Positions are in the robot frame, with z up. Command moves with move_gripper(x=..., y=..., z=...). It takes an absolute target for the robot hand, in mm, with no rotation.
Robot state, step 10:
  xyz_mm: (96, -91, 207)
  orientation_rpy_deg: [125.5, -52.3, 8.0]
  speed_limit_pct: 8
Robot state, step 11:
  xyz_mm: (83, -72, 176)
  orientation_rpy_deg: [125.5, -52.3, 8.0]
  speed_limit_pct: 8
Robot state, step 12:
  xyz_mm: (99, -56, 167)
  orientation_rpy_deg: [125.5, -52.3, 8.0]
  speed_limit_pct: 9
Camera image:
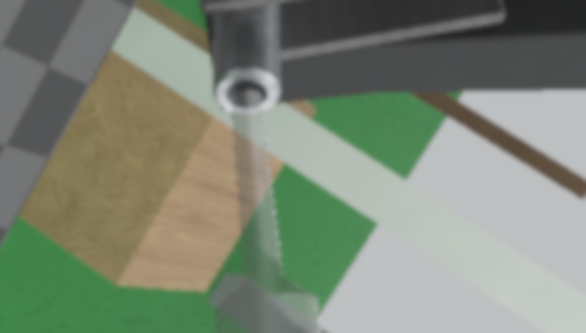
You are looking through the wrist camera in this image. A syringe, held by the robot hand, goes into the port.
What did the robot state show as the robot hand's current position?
(99, -56, 167)

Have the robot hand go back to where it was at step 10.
move_gripper(x=96, y=-91, z=207)

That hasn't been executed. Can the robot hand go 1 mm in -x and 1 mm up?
move_gripper(x=98, y=-56, z=168)
